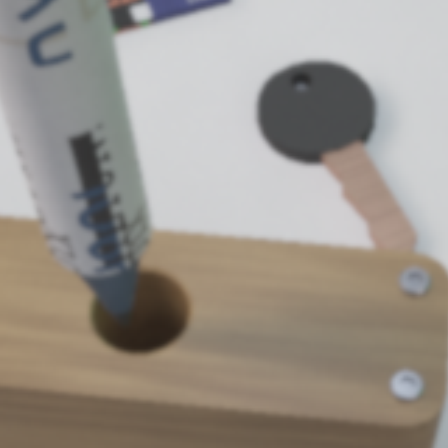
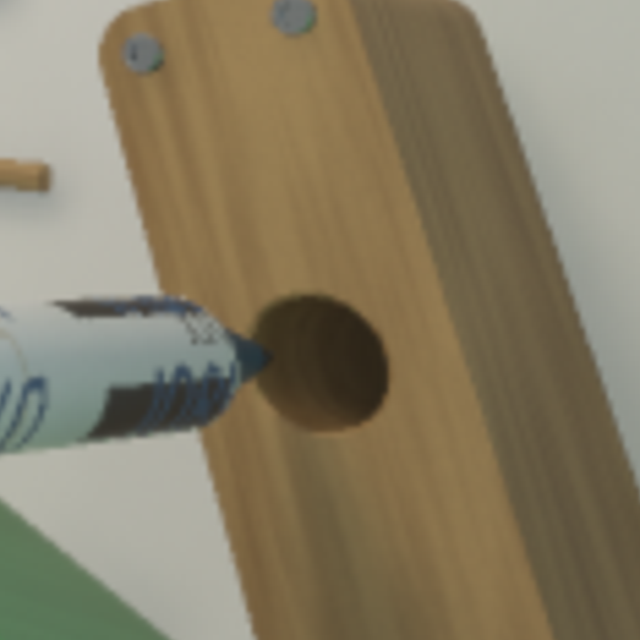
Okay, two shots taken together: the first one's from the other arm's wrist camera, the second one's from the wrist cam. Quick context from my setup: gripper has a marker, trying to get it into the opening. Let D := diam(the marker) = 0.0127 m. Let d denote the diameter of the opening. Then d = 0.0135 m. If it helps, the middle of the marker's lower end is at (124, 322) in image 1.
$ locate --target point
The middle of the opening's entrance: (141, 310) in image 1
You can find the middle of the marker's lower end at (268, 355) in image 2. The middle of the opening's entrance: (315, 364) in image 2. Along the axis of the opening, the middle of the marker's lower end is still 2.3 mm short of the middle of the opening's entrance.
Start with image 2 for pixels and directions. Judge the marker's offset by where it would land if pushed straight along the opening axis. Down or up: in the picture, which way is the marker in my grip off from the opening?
up

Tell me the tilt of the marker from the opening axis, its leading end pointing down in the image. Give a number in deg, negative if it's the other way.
0.7

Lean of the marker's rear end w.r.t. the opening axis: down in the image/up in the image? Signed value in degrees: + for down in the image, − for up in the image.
-0.7

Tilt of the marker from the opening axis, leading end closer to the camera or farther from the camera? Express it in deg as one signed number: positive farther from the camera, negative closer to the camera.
-0.8

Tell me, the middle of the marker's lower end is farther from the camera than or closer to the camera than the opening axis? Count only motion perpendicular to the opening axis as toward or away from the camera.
farther

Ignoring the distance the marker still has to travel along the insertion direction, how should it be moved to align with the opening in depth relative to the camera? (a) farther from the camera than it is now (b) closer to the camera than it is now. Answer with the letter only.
b

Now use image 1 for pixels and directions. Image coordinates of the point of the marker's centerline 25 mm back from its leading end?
(94, 212)

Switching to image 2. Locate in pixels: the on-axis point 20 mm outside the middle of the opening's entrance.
(230, 374)

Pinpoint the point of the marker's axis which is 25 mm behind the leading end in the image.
(152, 364)

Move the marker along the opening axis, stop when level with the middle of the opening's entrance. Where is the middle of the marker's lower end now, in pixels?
(277, 354)

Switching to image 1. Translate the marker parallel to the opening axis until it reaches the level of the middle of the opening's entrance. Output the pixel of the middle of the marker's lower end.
(126, 330)
